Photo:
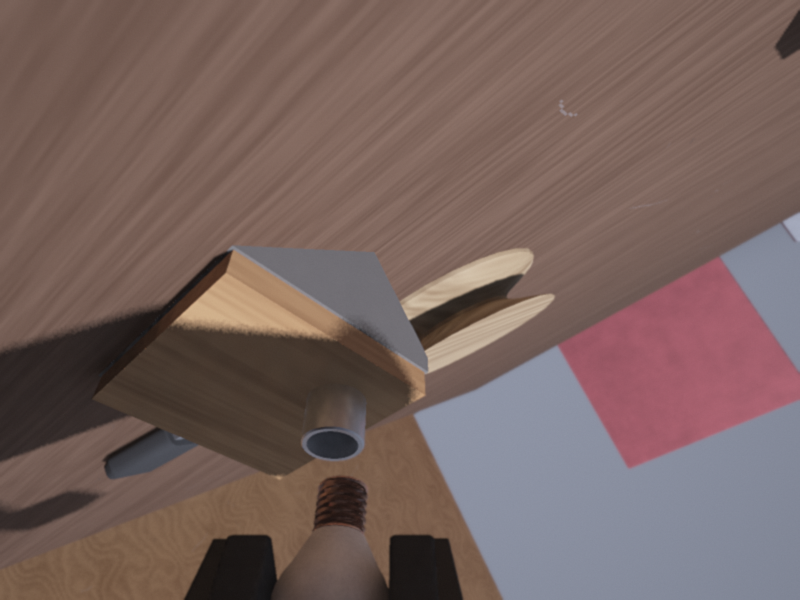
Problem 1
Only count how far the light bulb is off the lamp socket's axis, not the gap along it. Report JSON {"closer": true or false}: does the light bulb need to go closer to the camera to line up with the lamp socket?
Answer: {"closer": true}
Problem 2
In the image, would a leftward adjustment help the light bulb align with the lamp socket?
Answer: Yes
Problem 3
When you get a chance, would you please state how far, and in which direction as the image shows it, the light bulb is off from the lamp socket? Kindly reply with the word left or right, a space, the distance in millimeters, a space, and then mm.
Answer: right 3 mm
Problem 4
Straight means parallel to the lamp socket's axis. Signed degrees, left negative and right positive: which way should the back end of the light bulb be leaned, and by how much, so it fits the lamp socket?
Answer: +1.8°
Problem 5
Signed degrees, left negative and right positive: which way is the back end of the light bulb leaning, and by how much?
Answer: -1.8°
